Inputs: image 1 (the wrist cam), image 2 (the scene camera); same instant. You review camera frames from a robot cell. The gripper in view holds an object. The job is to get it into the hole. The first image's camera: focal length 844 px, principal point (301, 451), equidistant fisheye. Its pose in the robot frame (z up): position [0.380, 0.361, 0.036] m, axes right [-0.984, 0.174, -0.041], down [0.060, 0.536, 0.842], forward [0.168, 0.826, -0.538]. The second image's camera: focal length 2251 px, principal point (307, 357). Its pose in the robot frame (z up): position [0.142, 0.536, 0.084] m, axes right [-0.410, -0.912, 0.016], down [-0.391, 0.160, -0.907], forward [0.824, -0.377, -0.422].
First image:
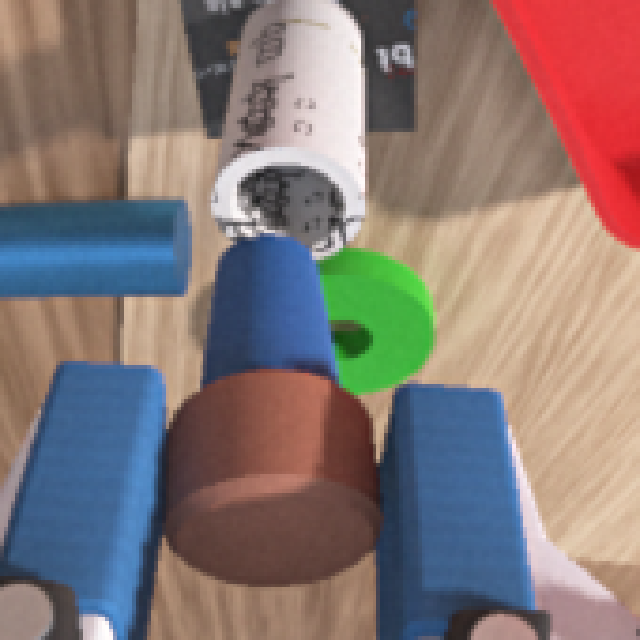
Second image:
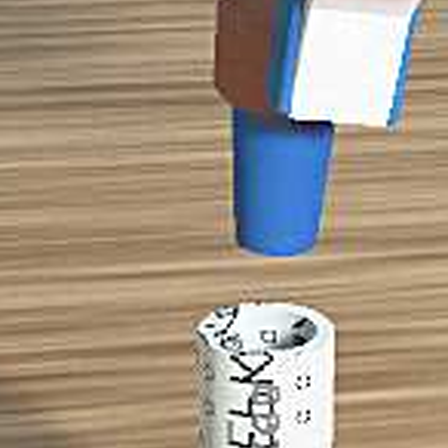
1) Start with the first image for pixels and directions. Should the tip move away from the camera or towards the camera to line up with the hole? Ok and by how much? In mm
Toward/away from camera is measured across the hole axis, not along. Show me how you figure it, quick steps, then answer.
The first image: tip at (266, 272), hole at (287, 207)
The second image: tip at (275, 237), hole at (266, 329)
Let g be the gap along the axis, d the offset away from the first image's camera, and s the offset to the right in the first image
s ≈ -1.8 mm
In the first image it looks 7.1 mm out along the axis: 0.66 g + 0.75 d + 0.01 s = 7.1
In the second image it looks 12.2 mm out along the axis: 0.91 g - 0.06 d - 0.41 s = 12.2
Solving: g = 12.5 mm, d = -1.5 mm
Final answer: 1.5 mm away
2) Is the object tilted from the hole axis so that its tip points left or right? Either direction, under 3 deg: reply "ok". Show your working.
Tip at (266, 272)
30 mm back along its center line: (273, 514)
If it were straight, that would be at (244, 520)
The difference has a component of 28.6 px right
At about 11.55 px/mm, that's 28.6 / 11.55 = 2.5 mm
Its tail end leans asin(2.5 / 30) = 5° that way, so its tip points left
Final answer: left
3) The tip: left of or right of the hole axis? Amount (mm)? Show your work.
Tip at (266, 272), hole at (287, 207)
Gap along the axis ≈ 12.5 mm
Pushed straight in, it lands at (273, 197)
Its miss has a component of 15.0 px left
Scale that way ≈ 8.47 px/mm
Offset = 15.0 / 8.47 = 1.8 mm
Final answer: 1.8 mm left
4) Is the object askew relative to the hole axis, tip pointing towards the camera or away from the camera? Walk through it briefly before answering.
If it were straight, the object would be seen about 45° from end-on
It's seen about 43° from end-on
Its tail end leans 45 - 43 = 2° towards the camera, so its tip points away from the camera
Final answer: away
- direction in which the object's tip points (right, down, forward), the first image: [-0.04, -0.82, 0.57]
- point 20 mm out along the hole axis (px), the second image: (267, 189)
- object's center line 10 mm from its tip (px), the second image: (280, 168)
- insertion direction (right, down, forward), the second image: [-0.02, 0.91, 0.42]
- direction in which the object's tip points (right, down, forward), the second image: [-0.07, 0.87, 0.49]
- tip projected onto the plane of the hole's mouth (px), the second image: (274, 324)
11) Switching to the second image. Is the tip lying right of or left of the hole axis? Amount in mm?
1.1 mm right
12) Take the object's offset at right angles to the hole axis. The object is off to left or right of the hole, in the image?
Right
